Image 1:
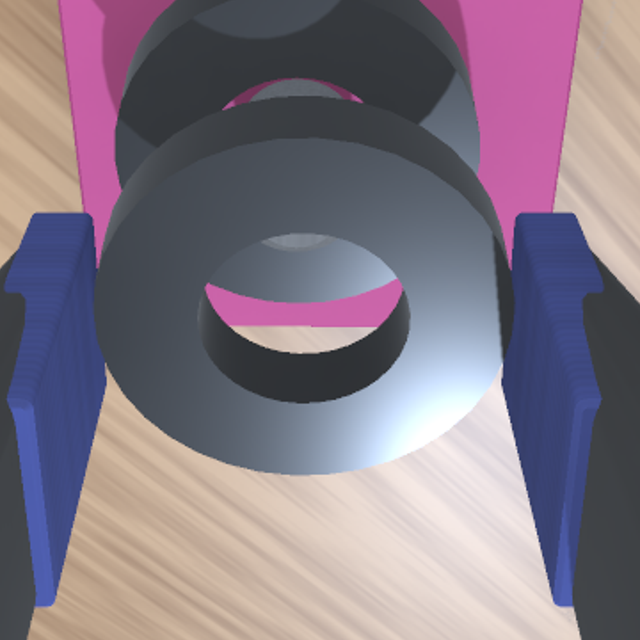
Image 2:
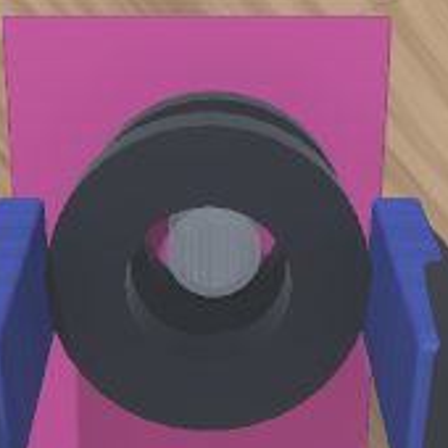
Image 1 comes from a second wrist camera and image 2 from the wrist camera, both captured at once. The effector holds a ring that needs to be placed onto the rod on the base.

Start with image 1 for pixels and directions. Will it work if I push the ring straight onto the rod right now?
Yes. It's lined up and straight, so slide it straight on.
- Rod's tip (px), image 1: [296, 211]
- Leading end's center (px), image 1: [304, 274]
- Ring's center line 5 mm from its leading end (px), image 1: [304, 303]
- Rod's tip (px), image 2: [214, 256]
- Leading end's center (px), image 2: [208, 264]
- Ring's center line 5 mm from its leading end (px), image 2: [208, 278]
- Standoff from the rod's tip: 8.7 mm
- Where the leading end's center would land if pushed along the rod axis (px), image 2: [207, 245]
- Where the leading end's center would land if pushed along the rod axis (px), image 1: [304, 223]
